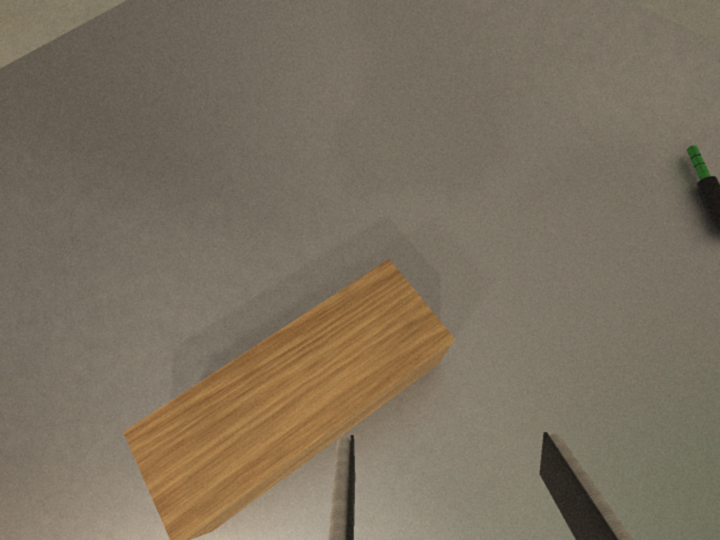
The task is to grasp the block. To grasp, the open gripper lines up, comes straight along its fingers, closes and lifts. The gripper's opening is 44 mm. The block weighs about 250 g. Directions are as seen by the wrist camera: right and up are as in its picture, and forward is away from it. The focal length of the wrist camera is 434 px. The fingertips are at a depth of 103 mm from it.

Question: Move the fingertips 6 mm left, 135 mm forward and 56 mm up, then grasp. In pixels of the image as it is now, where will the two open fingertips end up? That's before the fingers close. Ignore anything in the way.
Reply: (347, 249) and (427, 247)

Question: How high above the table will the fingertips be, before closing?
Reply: 48 mm

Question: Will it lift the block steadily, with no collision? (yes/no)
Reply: no

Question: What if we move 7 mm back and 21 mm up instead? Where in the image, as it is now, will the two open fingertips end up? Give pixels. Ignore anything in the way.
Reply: (354, 374) and (554, 371)

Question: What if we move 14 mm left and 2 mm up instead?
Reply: (295, 445) and (481, 442)

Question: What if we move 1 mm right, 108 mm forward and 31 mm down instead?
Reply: (359, 425) and (450, 423)
